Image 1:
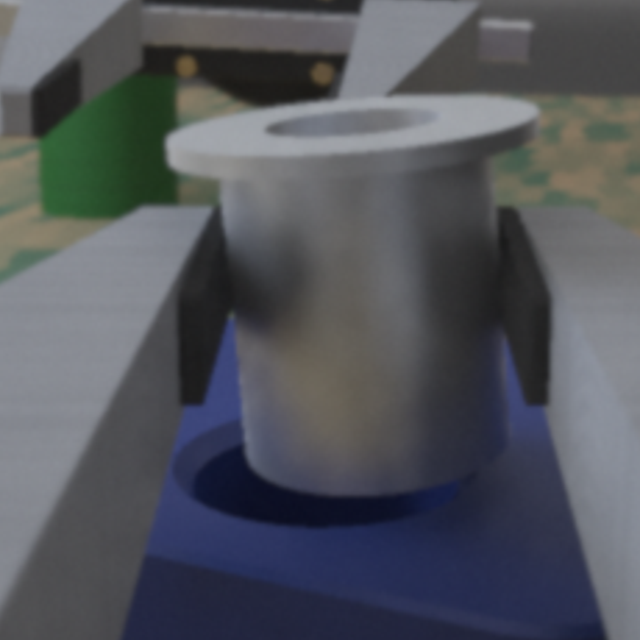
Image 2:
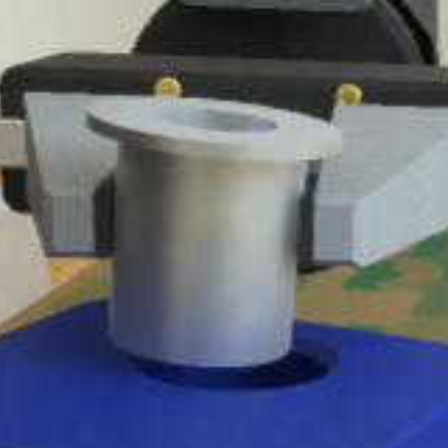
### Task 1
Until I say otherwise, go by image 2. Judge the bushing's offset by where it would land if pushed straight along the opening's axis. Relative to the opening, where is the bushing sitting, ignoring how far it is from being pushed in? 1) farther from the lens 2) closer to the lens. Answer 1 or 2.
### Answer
1

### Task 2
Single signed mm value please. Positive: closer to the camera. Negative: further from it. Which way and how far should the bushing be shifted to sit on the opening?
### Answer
1.2

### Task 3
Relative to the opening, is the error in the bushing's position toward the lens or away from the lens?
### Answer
Away from the lens

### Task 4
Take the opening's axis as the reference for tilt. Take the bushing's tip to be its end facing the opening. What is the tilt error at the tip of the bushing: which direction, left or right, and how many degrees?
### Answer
Left, 4.5°

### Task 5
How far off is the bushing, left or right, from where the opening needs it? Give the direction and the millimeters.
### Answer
5.0 mm left

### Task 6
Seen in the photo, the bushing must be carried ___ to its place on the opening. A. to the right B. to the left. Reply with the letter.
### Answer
A

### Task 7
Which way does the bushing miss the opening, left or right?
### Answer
left
